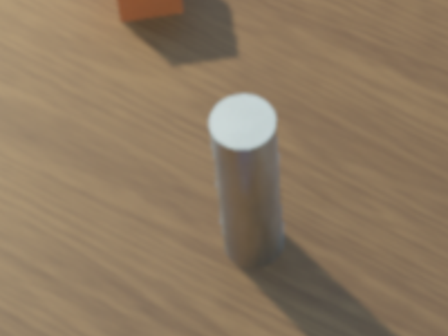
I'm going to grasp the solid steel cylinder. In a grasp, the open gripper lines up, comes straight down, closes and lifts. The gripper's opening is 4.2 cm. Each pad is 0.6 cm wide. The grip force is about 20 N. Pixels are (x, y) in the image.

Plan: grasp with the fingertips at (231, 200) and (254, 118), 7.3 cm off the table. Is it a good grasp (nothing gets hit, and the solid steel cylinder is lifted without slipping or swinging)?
Yes
